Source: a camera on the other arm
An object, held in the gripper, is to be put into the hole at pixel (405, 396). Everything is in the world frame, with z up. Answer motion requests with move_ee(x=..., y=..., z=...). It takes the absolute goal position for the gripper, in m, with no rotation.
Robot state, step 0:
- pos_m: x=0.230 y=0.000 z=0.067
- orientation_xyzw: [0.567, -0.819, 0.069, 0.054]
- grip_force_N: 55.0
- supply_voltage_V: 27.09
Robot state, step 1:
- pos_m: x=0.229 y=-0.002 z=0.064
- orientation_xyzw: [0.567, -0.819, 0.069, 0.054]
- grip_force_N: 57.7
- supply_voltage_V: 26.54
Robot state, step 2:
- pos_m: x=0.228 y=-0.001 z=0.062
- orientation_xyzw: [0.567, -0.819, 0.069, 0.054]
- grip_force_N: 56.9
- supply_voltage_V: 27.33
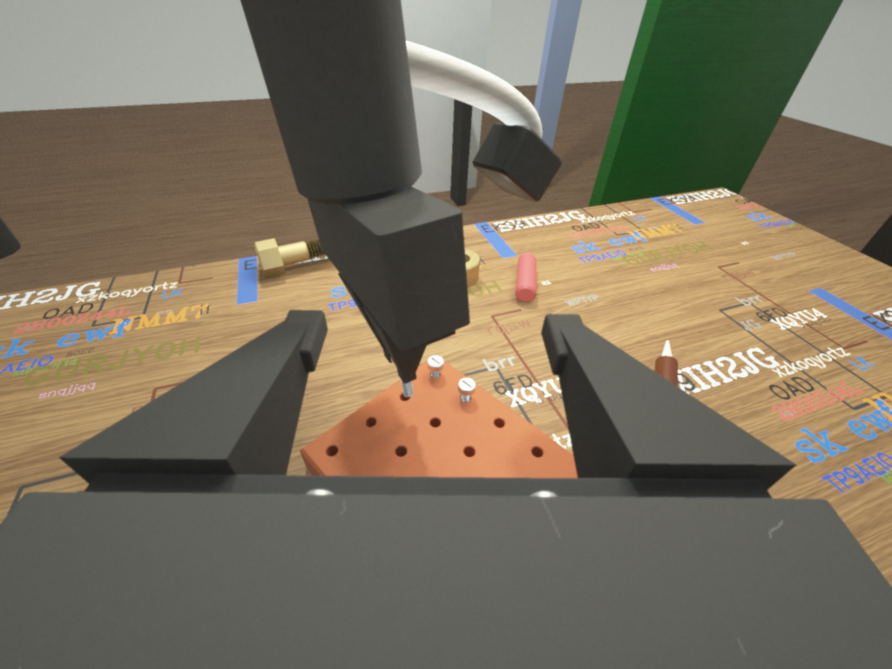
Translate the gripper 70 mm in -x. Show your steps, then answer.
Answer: Now at x=0.228 y=-0.001 z=0.062
Move by x=-0.070 y=0.000 z=0.000
x: 0.228 - 0.070 = 0.158
y: -0.001 + 0.000 = -0.001
z: 0.062 + 0.000 = 0.062
Answer: move_ee(x=0.158, y=-0.001, z=0.062)

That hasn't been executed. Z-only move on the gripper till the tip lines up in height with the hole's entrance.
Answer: move_ee(x=0.228, y=-0.001, z=0.043)
